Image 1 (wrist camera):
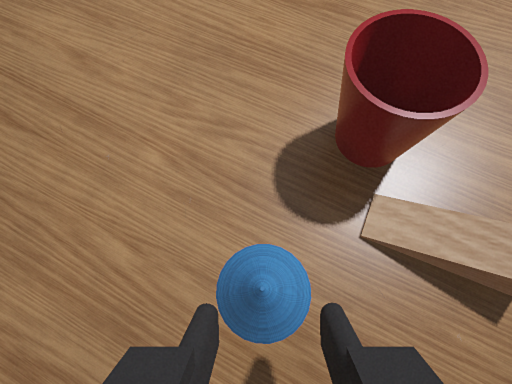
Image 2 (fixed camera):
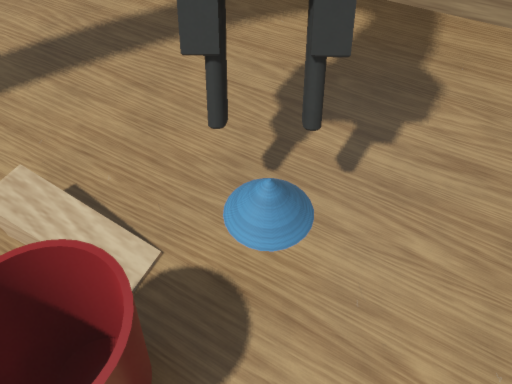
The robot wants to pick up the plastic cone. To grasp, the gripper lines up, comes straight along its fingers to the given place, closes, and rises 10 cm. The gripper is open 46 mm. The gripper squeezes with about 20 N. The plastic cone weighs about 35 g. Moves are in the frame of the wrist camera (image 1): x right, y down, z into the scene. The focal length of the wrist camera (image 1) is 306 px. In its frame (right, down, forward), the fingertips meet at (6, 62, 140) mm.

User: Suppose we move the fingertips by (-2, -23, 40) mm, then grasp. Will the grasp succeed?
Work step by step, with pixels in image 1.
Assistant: Open fingertips: (223, 258) and (301, 257)
Their height above the table: 36 mm
Way in: clear.
Between the pads: nothing. They close 1 mm to the side of it.
Answer: No
